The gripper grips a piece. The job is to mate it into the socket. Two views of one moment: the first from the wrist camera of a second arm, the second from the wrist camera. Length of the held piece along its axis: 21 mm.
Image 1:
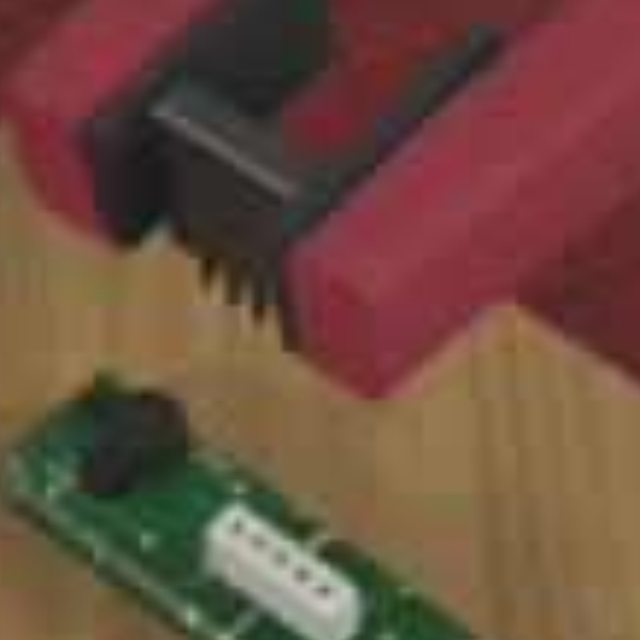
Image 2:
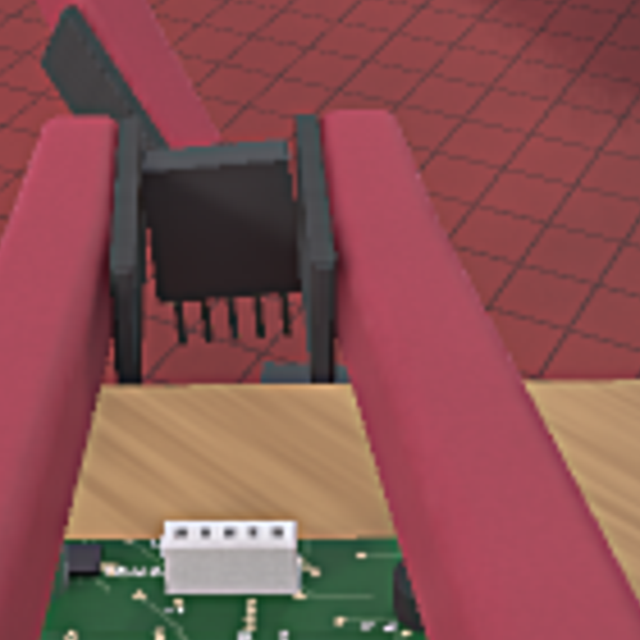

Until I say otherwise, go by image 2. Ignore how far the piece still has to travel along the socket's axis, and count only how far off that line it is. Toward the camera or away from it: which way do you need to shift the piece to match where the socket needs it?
Away

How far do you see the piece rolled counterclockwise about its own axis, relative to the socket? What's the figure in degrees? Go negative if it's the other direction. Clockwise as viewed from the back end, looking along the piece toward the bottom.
2.8

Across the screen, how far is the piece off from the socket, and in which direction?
2 mm to the right

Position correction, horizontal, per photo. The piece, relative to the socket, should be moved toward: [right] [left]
Left

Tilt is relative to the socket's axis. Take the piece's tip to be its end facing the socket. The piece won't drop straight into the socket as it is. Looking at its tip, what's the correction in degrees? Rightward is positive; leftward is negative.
-2.3°
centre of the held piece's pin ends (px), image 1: (260, 319)
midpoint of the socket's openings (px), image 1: (280, 556)
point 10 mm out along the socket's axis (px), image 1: (269, 492)
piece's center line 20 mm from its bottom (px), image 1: (242, 146)
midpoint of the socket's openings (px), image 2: (229, 531)
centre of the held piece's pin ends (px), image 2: (235, 338)
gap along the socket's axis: 28 mm
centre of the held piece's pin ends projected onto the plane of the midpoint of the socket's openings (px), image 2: (248, 555)
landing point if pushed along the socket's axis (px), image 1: (289, 517)

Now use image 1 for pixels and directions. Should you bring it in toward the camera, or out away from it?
In toward the camera

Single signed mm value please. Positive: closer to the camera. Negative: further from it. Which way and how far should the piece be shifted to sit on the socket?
4
